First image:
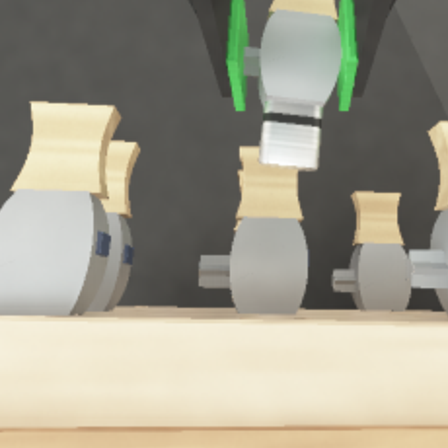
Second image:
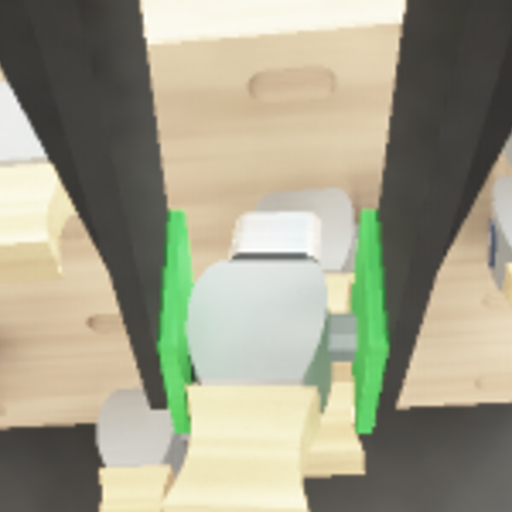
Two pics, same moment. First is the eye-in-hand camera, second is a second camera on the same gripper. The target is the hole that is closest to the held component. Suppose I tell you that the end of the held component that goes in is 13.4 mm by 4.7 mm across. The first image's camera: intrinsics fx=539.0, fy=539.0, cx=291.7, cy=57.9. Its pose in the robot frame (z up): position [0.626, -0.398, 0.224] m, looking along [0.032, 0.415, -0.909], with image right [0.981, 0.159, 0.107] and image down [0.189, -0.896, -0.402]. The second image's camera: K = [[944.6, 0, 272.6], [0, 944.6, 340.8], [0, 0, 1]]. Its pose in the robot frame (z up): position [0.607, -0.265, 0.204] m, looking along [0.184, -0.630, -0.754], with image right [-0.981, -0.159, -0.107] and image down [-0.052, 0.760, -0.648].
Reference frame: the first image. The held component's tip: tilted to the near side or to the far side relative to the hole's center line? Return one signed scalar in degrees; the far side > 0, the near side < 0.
2
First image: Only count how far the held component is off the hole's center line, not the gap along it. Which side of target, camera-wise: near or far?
Far.
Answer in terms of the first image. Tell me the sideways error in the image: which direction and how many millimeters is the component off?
Right, 2.0 mm
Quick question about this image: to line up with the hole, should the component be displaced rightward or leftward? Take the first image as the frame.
It should be displaced leftward.
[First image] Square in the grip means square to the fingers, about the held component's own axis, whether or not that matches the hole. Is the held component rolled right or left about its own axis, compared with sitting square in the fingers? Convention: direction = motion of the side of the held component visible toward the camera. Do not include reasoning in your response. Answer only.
Right
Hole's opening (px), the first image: [275, 318]
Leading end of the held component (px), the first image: [288, 167]
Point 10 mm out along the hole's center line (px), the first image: [276, 261]
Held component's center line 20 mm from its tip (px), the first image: [296, 82]
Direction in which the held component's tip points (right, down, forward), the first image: [-0.09, 0.92, -0.38]
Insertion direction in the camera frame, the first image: [-0.02, 0.91, -0.41]
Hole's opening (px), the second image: [292, 85]
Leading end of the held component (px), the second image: [279, 223]
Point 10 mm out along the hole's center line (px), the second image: [291, 120]
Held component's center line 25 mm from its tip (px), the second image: [262, 344]
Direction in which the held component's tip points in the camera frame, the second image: [0.09, -0.74, 0.67]
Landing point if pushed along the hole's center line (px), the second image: [281, 107]
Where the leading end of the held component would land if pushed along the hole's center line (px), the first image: [285, 317]
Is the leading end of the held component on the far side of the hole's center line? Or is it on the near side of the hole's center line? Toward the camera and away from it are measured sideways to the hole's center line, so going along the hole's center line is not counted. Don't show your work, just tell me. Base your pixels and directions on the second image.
Far side
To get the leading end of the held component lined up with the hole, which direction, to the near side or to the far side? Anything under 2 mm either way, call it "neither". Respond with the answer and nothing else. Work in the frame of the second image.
Near side
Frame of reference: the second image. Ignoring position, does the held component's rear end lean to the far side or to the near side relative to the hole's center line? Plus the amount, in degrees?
1 deg to the near side
